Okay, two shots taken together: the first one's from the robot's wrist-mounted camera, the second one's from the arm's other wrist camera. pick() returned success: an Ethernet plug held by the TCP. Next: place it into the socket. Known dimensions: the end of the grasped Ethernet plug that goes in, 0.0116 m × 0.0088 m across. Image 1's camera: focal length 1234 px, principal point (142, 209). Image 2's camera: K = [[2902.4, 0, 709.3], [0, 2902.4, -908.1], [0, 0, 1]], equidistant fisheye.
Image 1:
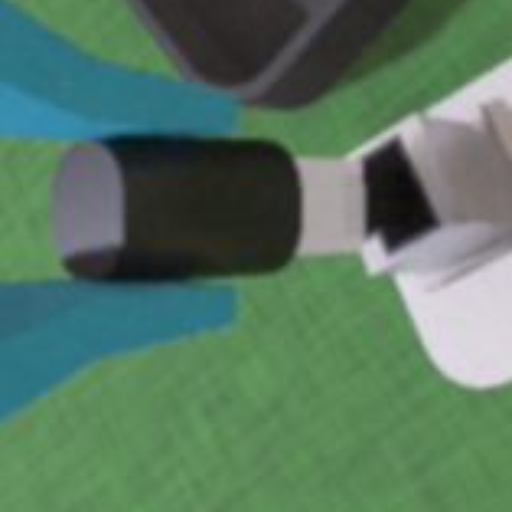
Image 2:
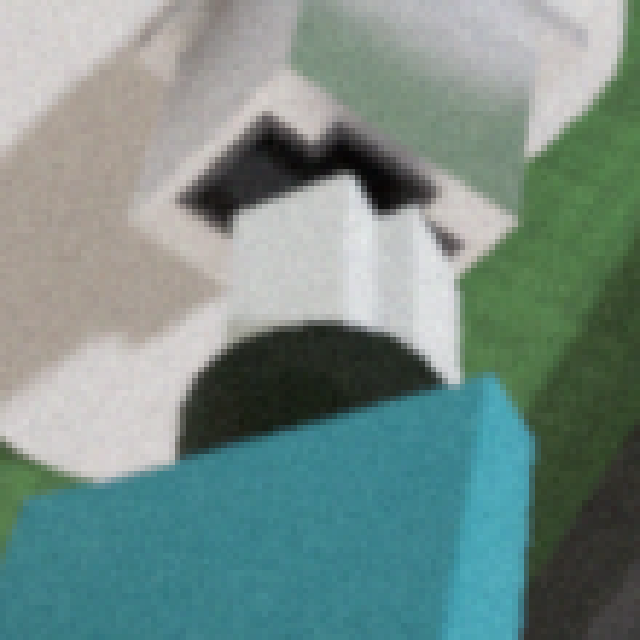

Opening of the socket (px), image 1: (393, 195)
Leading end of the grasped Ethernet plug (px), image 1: (343, 205)
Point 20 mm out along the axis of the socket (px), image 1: (310, 190)
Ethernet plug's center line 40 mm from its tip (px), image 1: (103, 210)
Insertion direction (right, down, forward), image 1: [0.65, 0.02, 0.76]
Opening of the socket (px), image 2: (319, 223)
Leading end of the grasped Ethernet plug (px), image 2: (340, 273)
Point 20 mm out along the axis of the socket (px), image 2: (266, 467)
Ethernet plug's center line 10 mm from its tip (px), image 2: (337, 385)
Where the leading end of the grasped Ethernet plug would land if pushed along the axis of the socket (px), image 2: (357, 190)
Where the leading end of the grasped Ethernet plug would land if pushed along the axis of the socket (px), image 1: (372, 206)

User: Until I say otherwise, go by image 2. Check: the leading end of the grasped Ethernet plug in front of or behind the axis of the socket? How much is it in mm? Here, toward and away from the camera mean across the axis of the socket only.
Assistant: In front, 3 mm

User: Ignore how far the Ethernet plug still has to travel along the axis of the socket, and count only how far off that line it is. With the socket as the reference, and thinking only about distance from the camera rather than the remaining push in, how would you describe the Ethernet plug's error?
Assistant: Closer to the camera than the target

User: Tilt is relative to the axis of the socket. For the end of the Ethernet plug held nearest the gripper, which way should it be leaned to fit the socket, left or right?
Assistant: left

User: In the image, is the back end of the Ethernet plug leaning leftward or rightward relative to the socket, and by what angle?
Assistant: Rightward, 6°

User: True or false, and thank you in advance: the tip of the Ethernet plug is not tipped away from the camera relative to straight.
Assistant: False

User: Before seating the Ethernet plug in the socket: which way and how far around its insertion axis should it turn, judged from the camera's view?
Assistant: counterclockwise 27°

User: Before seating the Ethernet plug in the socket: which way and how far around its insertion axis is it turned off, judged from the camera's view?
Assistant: clockwise 27°
